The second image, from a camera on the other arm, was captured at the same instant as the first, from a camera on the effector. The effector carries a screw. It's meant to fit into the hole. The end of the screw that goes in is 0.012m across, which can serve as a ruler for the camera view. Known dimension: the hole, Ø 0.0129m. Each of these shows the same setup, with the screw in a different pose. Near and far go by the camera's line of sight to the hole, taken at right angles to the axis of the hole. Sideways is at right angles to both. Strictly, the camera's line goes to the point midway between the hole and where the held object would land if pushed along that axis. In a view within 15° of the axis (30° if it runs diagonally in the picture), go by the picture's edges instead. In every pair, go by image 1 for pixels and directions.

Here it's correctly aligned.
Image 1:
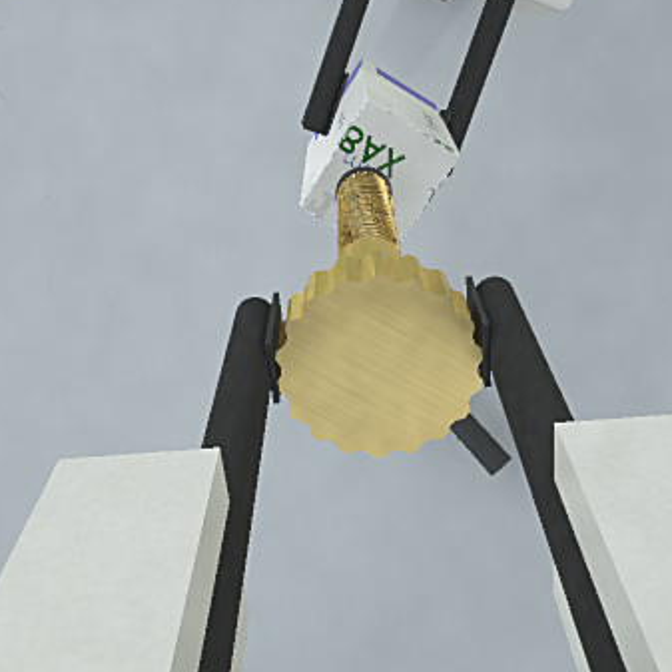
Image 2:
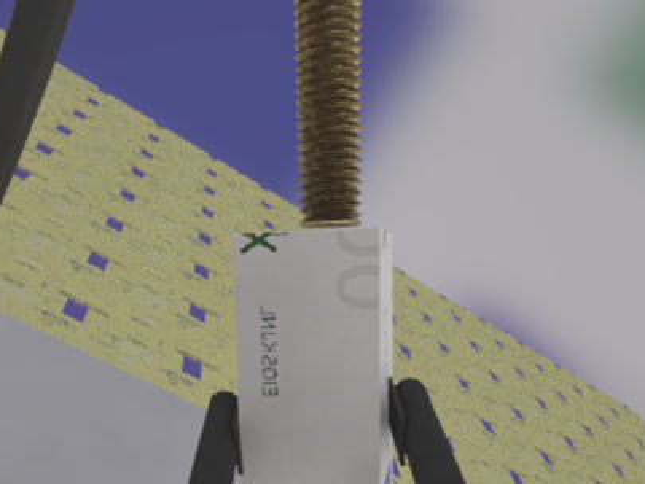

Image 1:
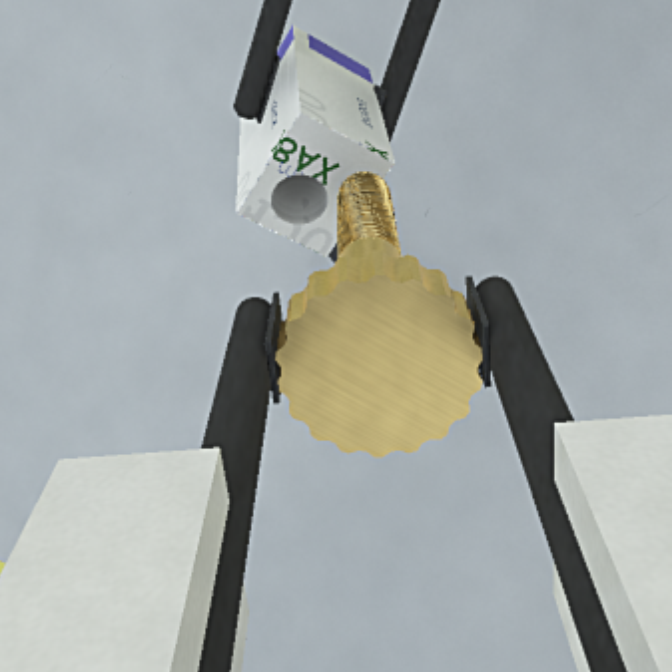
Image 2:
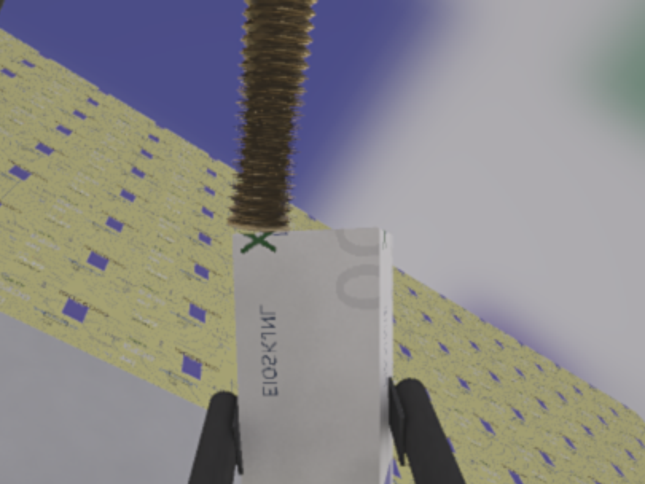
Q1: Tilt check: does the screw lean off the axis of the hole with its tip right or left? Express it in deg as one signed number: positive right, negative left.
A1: 3
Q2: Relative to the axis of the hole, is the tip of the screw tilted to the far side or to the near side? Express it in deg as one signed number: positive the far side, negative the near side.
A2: 12
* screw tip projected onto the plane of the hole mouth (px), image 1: (363, 193)
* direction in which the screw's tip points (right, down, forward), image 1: [0.03, -0.40, 0.92]

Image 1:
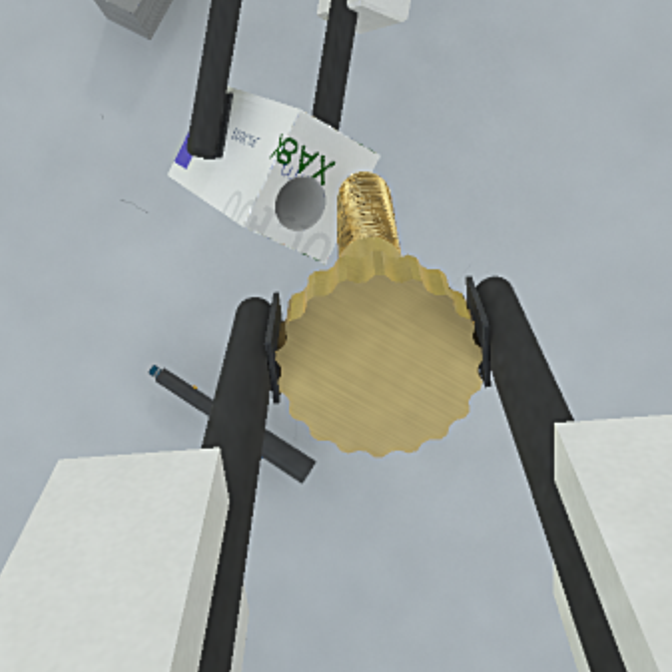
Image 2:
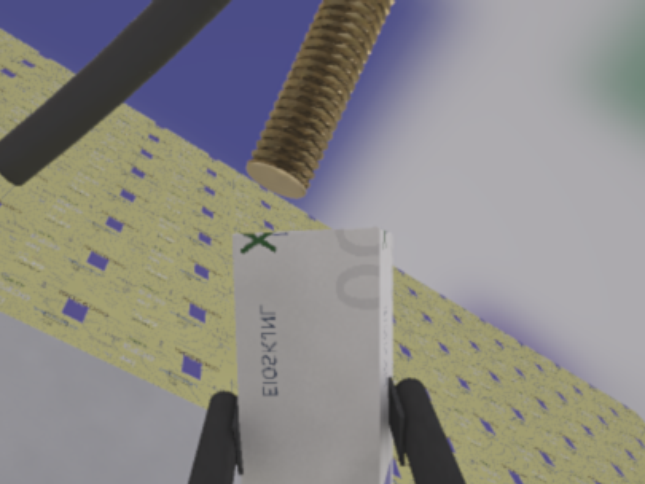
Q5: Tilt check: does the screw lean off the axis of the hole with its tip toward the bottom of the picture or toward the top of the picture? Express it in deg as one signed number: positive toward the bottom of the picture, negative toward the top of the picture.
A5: -17
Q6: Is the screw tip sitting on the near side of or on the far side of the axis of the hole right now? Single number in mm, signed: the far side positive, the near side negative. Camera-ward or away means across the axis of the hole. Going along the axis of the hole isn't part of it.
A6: 8.5
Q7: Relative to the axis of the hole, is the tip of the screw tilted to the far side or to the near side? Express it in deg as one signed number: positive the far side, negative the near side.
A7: 23
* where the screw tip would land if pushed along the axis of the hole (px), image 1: (344, 187)
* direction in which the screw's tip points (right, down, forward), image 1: [0.03, -0.40, 0.92]

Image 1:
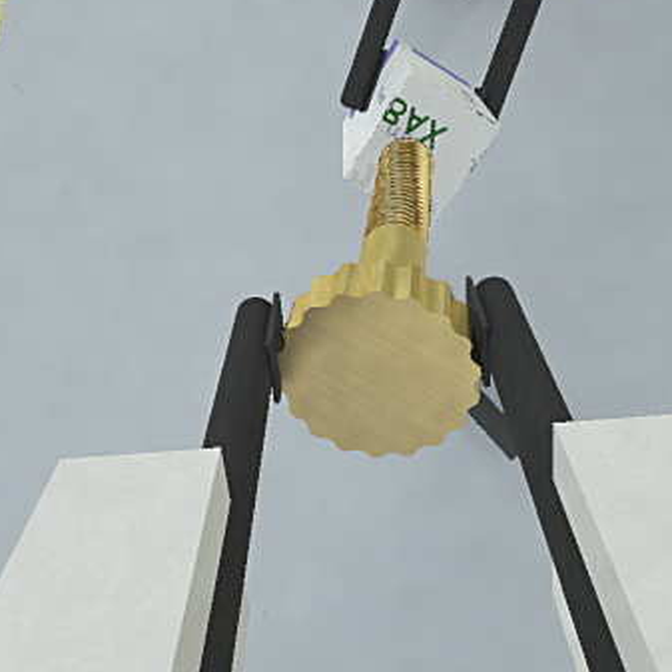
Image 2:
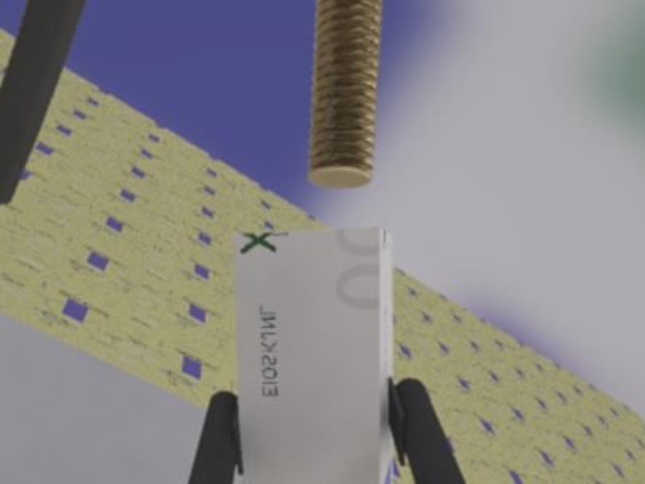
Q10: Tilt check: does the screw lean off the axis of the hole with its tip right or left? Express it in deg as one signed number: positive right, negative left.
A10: 9
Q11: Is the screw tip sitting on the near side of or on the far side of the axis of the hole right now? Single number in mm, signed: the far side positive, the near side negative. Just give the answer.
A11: -3.2
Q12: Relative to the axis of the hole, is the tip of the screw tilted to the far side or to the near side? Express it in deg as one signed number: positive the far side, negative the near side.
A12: -5
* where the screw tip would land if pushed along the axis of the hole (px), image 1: (403, 152)
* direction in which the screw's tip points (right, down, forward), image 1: [0.15, -0.50, 0.85]

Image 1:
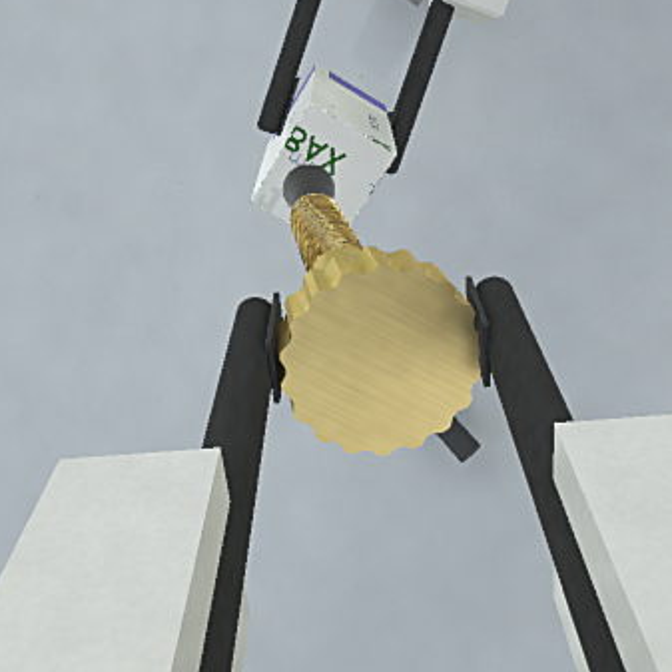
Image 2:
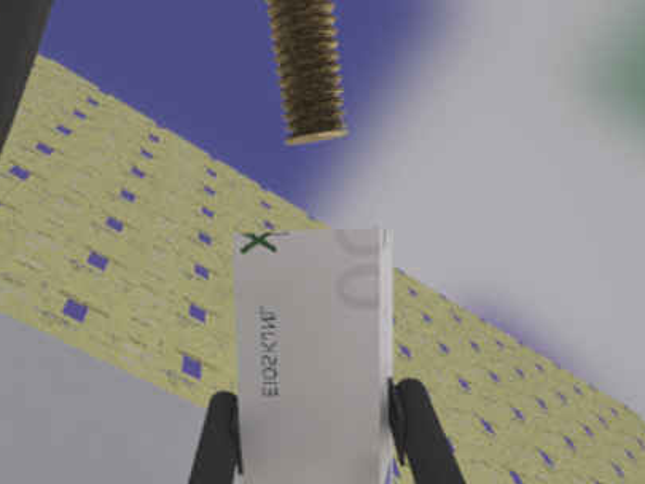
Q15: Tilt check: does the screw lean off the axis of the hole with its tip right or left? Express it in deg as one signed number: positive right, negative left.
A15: -8
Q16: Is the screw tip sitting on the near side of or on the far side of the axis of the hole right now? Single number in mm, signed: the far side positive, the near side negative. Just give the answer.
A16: 1.0
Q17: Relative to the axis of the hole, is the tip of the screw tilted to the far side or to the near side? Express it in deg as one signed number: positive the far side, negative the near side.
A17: 5
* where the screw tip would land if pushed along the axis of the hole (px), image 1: (316, 194)
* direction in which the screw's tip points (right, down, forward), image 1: [-0.12, -0.32, 0.94]

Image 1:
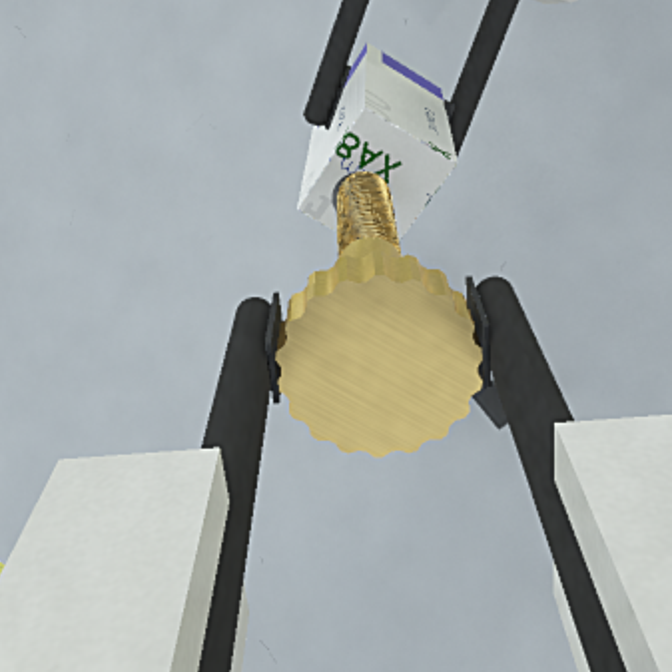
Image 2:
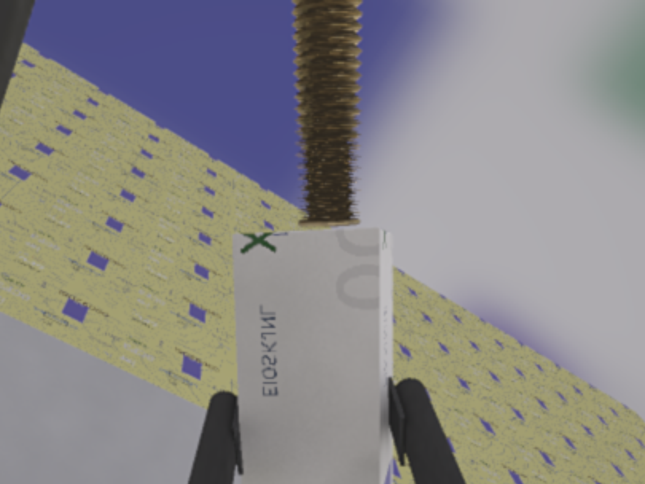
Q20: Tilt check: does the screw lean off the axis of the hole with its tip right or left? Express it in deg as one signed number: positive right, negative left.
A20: -2
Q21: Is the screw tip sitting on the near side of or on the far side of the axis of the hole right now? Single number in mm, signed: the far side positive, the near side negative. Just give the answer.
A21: -1.3
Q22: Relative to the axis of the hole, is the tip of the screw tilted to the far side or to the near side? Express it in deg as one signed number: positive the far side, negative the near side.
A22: 6
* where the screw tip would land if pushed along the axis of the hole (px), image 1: (364, 193)
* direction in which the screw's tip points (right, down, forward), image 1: [0.03, -0.40, 0.92]
